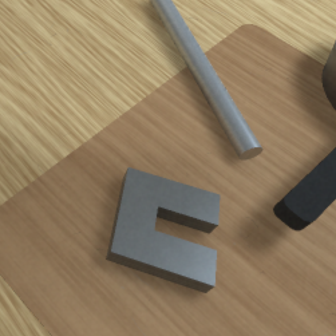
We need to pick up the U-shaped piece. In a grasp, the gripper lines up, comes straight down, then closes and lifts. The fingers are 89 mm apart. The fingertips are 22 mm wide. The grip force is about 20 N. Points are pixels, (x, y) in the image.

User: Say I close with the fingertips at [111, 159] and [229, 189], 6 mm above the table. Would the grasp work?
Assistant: No.
